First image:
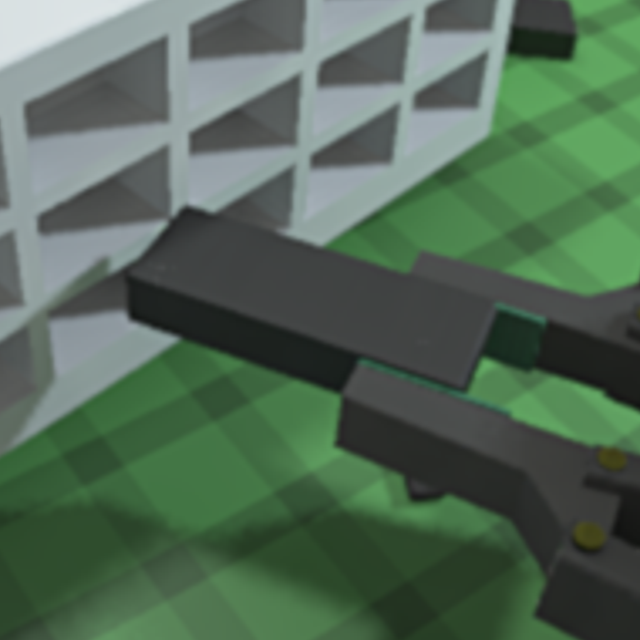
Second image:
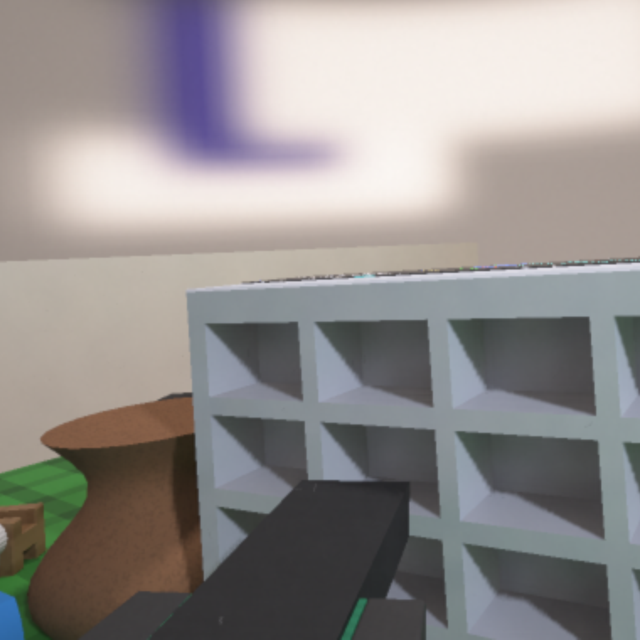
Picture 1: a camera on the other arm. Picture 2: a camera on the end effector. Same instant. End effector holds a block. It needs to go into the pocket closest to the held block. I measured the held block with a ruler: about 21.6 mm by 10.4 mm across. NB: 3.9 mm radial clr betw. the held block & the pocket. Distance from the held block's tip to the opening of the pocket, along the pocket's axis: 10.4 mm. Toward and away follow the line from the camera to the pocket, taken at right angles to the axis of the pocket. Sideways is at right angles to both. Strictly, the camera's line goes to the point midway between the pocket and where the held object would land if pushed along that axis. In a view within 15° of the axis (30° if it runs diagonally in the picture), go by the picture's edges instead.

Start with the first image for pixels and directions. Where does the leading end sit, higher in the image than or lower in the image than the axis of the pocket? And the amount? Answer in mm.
lower, 0.9 mm

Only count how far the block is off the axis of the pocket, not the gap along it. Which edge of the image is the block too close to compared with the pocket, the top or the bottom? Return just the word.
bottom

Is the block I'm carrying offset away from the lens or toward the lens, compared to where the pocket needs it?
It's offset away from the lens.

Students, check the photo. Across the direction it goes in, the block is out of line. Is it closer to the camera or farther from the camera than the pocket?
Farther

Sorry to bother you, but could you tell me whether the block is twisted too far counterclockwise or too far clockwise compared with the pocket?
Clockwise

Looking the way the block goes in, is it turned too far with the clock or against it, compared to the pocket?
With it

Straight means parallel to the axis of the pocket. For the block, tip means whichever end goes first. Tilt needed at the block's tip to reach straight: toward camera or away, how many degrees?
Away, 12°

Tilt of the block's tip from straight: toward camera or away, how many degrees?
Toward, 12°

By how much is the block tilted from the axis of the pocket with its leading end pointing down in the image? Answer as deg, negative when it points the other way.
18

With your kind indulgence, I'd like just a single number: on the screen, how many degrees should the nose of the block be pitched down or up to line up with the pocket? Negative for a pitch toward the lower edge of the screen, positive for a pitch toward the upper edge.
+18°

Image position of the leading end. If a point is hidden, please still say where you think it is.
(153, 259)

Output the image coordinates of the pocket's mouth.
(107, 217)

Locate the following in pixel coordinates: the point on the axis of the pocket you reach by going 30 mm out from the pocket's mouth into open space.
(225, 308)

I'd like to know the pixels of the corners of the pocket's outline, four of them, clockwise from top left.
(35, 216), (170, 142), (171, 219), (45, 294)

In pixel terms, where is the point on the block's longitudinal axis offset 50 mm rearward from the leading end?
(428, 351)

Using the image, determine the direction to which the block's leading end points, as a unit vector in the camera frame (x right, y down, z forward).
[-0.88, -0.31, 0.37]

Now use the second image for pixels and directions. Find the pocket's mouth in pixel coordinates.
(377, 467)

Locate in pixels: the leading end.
(356, 505)

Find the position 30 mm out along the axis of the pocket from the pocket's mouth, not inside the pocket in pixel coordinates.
(279, 527)

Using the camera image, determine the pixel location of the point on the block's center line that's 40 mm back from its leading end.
(283, 620)

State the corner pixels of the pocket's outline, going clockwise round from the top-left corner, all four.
(320, 421), (435, 429), (440, 518), (325, 502)

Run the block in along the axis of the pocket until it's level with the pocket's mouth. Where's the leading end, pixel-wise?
(384, 486)

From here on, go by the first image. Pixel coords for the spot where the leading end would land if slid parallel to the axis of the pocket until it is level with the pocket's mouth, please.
(115, 230)
